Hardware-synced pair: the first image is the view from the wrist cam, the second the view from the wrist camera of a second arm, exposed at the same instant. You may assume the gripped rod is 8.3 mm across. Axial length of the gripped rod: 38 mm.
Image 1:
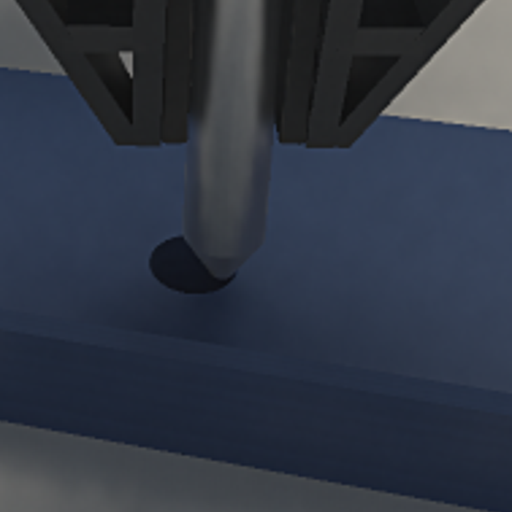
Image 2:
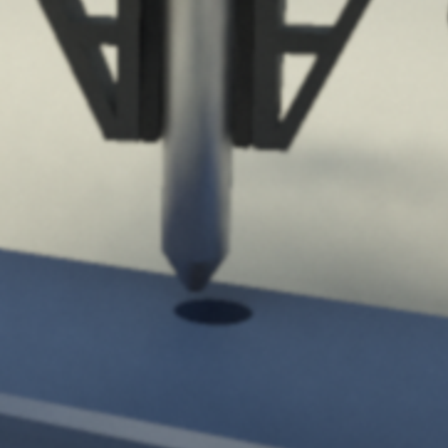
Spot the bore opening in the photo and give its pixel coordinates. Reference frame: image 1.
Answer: (193, 263)
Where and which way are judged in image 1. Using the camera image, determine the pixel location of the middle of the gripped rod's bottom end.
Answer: (222, 271)
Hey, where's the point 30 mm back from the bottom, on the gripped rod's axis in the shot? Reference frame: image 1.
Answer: (236, 6)
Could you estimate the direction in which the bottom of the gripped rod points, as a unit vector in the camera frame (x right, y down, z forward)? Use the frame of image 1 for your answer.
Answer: [0.00, 0.86, 0.50]
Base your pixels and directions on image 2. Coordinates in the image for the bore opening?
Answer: (213, 311)
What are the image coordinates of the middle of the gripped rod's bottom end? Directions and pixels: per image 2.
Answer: (194, 288)
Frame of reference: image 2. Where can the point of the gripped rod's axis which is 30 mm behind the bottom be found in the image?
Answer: (199, 45)
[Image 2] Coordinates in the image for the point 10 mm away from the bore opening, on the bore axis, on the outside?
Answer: (215, 229)
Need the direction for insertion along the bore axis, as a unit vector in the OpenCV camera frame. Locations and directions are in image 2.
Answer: [-0.01, 0.99, 0.16]
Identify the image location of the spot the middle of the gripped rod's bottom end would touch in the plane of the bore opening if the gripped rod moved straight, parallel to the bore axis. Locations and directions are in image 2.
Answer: (194, 301)
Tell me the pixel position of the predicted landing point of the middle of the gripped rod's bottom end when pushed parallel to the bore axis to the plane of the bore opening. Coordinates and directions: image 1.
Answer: (221, 283)
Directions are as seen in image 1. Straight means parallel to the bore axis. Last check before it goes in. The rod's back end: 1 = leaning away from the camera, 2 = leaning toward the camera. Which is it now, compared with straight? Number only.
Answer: 1
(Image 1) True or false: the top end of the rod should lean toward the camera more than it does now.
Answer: True
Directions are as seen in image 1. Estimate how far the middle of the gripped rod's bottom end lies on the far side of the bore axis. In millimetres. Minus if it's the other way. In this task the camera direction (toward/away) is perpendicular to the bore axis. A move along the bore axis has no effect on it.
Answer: -2.8
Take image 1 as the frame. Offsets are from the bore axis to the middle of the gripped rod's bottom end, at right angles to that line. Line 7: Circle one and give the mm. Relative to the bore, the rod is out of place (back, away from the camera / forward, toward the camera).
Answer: Forward, toward the camera, 2.8 mm
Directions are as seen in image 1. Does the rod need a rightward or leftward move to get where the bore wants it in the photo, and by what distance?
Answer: Leftward, 3.0 mm
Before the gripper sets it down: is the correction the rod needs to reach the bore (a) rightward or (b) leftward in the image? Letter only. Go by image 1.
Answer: b
